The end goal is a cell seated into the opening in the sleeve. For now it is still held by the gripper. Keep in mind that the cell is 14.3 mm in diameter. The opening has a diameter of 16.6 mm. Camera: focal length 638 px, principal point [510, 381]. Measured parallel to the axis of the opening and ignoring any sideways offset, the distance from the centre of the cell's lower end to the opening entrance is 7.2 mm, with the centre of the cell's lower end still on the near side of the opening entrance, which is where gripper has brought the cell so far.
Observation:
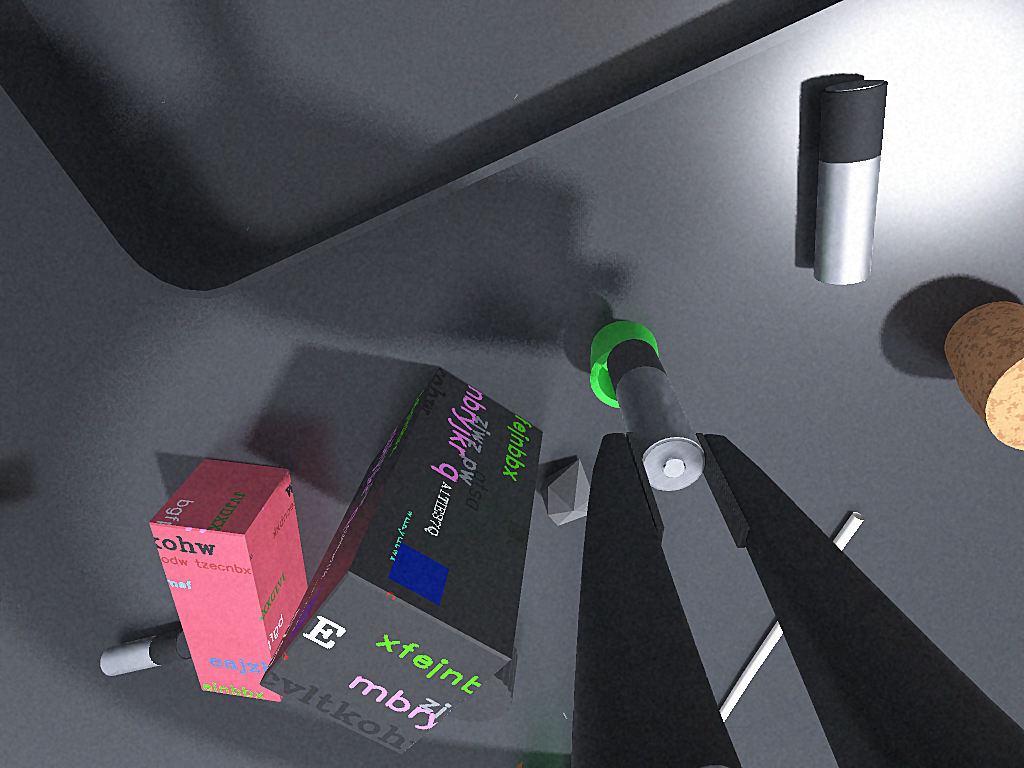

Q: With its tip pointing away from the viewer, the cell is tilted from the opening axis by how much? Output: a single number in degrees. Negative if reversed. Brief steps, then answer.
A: Tip at [631, 361]
50 mm back along its center line: [672, 465]
If it were straight, that would be at [641, 470]
The difference has a component of 1.6 px toward the viewer
At about 3.69 px/mm, that's 1.6 / 3.69 = 0.4 mm
Its back end leans asin(0.4 / 50) = 0° that way
Answer: 0
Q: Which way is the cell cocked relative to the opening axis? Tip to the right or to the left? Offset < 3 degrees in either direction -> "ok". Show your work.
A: Tip at [631, 361]
50 mm back along its center line: [672, 465]
If it were straight, that would be at [641, 470]
The difference has a component of 32.1 px to the right
At about 4.73 px/mm, that's 32.1 / 4.73 = 6.8 mm
Its back end leans asin(6.8 / 50) = 8° that way, so its tip points to the left
Answer: Left
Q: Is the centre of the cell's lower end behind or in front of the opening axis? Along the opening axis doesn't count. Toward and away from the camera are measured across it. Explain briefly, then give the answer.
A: Tip at [631, 361], opening at [625, 378]
Gap along the axis ≈ 7.2 mm
Pushed straight in, it lands at [630, 349]
Its miss has a component of 28.6 px toward the viewer
Scale that way ≈ 2.95 px/mm
Offset = 28.6 / 2.95 = 9.7 mm
Answer: In front
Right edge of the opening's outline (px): [653, 376]
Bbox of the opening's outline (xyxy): [598, 354, 653, 402]
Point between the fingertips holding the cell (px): [662, 440]
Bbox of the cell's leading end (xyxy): [606, 338, 656, 383]
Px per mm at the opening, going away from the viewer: 2.9
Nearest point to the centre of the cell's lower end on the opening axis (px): [626, 391]
